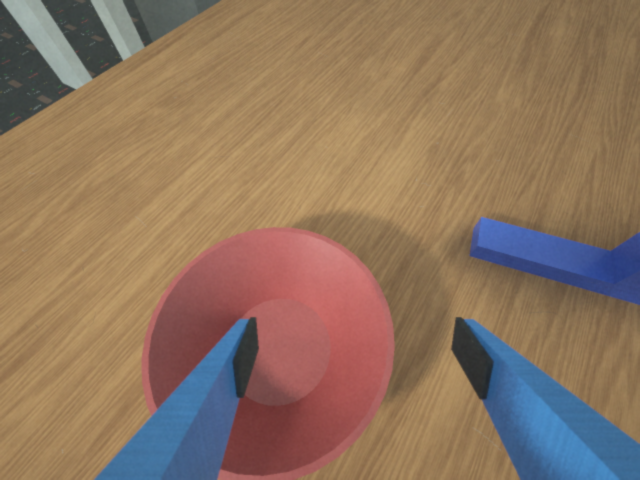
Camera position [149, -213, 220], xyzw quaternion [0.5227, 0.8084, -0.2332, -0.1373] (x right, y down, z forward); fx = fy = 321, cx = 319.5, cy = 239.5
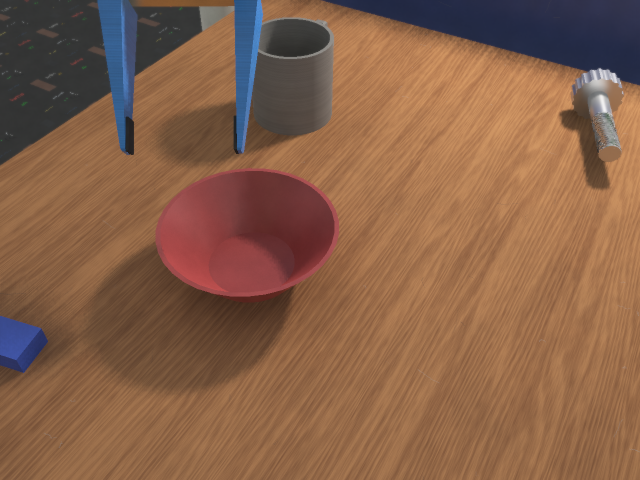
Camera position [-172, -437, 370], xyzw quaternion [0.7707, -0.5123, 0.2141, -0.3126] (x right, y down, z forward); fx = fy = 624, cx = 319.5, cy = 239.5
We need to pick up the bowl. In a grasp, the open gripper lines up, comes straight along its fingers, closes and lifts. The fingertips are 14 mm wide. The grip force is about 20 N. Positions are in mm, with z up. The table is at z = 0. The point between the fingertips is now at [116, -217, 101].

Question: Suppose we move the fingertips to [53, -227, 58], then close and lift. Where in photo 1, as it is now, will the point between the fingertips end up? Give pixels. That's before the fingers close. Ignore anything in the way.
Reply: [374, 247]

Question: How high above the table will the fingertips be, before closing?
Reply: 58 mm

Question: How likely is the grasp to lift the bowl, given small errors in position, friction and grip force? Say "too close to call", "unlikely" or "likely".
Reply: unlikely
